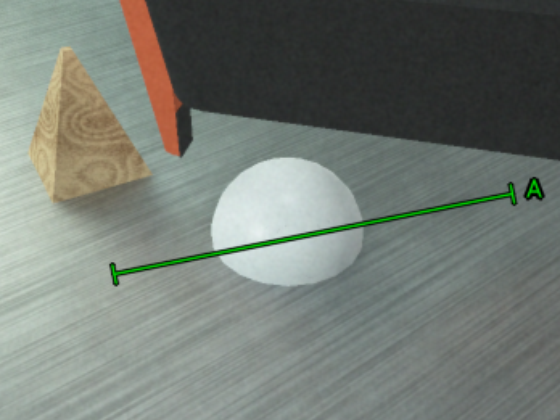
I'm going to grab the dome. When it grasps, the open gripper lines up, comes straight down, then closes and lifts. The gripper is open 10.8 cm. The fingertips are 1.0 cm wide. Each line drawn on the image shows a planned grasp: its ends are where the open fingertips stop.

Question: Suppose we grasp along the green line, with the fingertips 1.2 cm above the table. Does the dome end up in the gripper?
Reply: No.
